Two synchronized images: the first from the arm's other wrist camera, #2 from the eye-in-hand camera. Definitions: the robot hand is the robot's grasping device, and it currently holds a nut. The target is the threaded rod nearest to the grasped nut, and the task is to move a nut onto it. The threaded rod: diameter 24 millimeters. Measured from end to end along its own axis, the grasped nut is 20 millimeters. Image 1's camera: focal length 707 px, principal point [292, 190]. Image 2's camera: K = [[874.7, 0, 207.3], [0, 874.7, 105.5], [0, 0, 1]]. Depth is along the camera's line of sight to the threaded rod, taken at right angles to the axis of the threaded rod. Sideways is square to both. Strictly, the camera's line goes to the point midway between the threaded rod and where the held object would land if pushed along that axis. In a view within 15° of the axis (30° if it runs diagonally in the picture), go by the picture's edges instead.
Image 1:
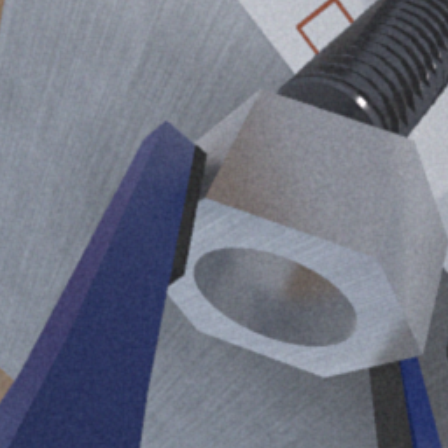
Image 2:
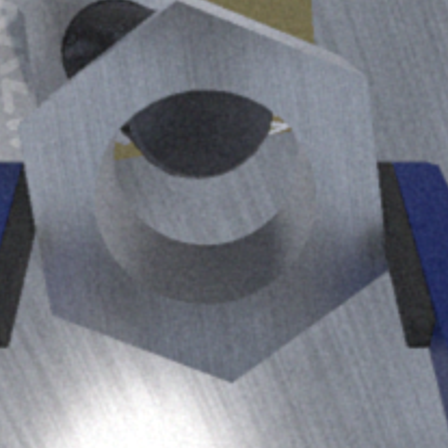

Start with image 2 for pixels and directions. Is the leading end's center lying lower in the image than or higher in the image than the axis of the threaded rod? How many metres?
0.004 m lower
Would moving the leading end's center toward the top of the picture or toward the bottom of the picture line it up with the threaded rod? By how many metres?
0.004 m up
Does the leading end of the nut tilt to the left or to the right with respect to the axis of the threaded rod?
right
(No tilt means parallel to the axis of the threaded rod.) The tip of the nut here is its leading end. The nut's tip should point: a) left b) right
a
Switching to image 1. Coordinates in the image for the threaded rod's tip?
[323, 138]
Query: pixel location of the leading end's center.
[315, 193]
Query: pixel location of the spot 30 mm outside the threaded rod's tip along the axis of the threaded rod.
[230, 238]
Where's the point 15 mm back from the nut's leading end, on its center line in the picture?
[285, 269]
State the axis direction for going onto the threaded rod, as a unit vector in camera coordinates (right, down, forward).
[0.49, -0.54, 0.69]
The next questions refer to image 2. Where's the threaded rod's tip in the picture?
[204, 105]
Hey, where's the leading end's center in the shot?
[205, 156]
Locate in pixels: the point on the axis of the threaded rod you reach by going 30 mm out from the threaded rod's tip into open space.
[275, 148]
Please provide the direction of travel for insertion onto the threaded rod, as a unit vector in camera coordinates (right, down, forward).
[-0.28, -0.17, 0.94]
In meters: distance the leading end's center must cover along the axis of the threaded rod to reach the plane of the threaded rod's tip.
0.014 m
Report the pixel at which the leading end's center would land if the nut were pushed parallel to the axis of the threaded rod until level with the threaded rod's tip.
[179, 135]
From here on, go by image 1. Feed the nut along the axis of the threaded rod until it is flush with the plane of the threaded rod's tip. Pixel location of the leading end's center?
[353, 148]
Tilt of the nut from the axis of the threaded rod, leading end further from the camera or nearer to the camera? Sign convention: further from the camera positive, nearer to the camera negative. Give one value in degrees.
-6
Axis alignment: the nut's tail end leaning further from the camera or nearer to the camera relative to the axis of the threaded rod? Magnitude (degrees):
6° further
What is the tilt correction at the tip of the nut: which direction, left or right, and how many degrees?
Right, 15°
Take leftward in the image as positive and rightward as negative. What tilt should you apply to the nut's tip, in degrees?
-15°
